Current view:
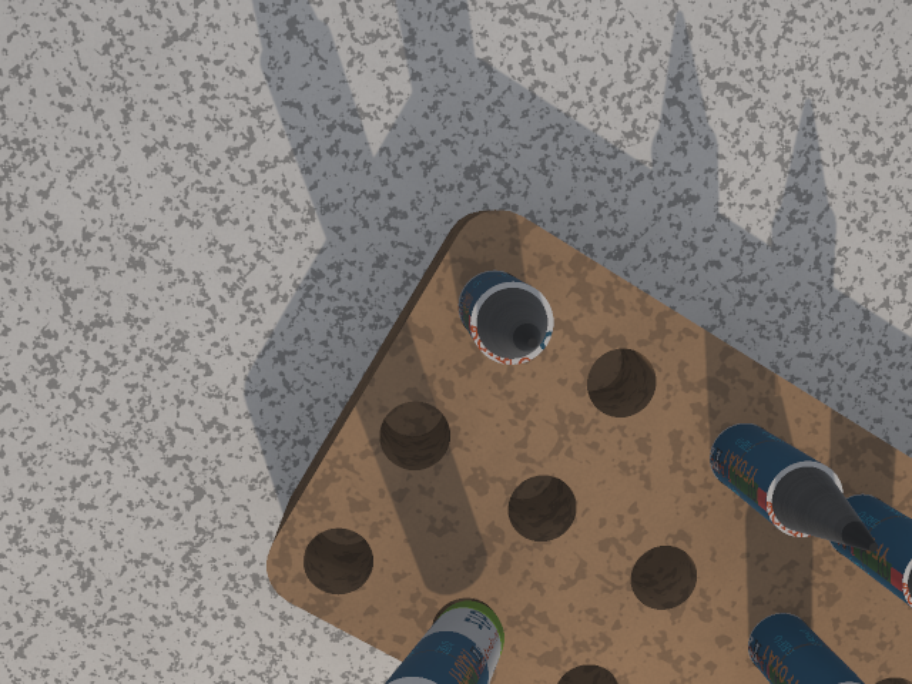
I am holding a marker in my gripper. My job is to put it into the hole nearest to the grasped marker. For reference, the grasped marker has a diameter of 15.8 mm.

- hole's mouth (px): (465, 630)
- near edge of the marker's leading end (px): (466, 604)
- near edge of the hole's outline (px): (460, 598)
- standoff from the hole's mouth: 10 mm
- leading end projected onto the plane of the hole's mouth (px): (466, 614)

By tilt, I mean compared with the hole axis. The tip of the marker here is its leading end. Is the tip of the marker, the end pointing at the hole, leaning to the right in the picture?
Yes

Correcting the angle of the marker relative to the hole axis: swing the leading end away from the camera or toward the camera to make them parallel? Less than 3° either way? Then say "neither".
toward

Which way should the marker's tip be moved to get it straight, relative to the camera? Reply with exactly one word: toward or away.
toward

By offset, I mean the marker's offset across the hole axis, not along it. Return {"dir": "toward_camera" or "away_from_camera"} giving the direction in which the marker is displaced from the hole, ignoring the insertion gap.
{"dir": "toward_camera"}
